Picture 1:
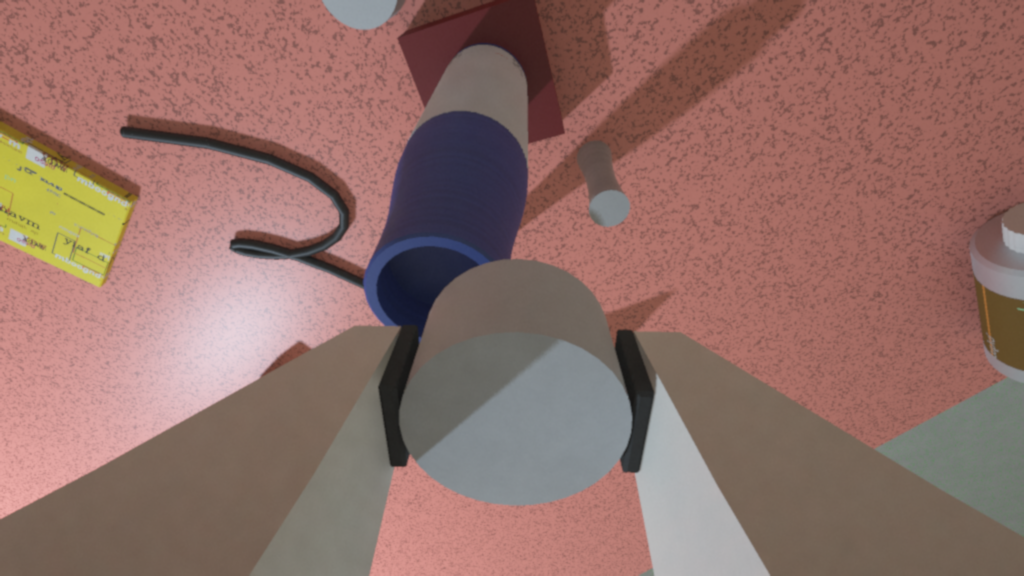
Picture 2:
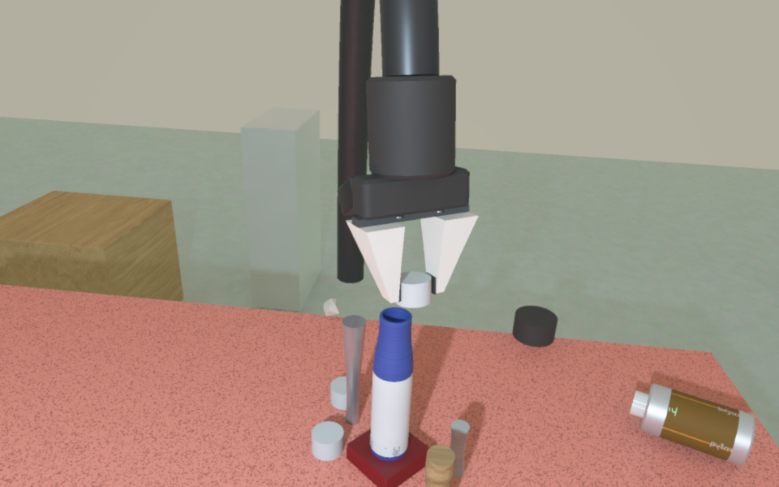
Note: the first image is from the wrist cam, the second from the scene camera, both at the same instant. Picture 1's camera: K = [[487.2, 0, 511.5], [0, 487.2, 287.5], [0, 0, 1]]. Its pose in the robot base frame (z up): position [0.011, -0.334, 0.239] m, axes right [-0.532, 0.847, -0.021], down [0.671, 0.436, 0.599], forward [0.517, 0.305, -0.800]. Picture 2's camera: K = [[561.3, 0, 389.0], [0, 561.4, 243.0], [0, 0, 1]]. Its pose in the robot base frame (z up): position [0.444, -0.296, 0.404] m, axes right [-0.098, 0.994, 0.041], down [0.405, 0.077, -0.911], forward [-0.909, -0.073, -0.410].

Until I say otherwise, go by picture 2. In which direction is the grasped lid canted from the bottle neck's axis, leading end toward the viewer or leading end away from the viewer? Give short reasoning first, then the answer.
Leading end at [413, 300]
10 mm back along its center line: [412, 289]
If it were straight, that would be at [413, 289]
The difference has a component of 0.8 px away from the viewer
At about 0.61 px/mm, that's 0.8 / 0.61 = 1.3 mm
Its rear end leans asin(1.3 / 10) = 7° that way, so its leading end points toward the viewer
Final answer: Toward
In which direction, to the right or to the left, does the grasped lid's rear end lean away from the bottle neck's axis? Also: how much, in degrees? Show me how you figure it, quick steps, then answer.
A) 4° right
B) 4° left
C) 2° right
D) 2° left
Leading end at [413, 300]
10 mm back along its center line: [412, 289]
If it were straight, that would be at [413, 289]
The difference has a component of 0.9 px to the left
At about 1.27 px/mm, that's 0.9 / 1.27 = 0.7 mm
Its rear end leans asin(0.7 / 10) = 4° that way, so its leading end points to the right
Final answer: B
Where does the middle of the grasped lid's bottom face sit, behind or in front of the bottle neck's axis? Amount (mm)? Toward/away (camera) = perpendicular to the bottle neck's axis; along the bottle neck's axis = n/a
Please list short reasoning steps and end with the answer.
Picture 2: leading end at [413, 300], bottle neck at [395, 315]
Picture 1: leading end at [516, 340], bottle neck at [436, 296]
Let g be the gap along the axis, d the offset away from picture 2's camera, and s the offset to the right in picture 2
s ≈ 12.8 mm
In picture 2 it looks 12.0 mm out along the axis: 0.85 g + 0.52 d - 0.01 s = 12.0
In picture 1 it looks 3.9 mm out along the axis: 0.63 g - 0.75 d + 0.19 s = 3.9
Solving: g = 10.2 mm, d = 6.6 mm
Final answer: Behind, 6.6 mm
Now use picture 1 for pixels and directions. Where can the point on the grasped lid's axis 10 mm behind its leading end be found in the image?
[516, 380]
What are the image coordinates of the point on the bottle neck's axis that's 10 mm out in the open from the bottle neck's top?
[427, 335]
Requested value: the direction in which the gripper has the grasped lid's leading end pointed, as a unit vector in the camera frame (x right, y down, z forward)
[0.02, -0.48, 0.88]
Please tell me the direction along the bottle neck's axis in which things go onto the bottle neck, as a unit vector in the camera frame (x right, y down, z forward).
[0.02, -0.60, 0.80]
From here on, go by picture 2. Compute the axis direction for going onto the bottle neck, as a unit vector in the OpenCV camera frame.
[-0.04, 0.91, 0.41]
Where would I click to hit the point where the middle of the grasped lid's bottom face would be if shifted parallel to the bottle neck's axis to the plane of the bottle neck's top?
[412, 311]
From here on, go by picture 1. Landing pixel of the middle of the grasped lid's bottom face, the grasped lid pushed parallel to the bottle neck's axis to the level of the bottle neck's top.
[517, 300]
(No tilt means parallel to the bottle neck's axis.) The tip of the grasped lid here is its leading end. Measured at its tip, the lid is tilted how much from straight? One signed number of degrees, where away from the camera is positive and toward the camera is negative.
+8°
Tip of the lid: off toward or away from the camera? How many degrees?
Away, 8°
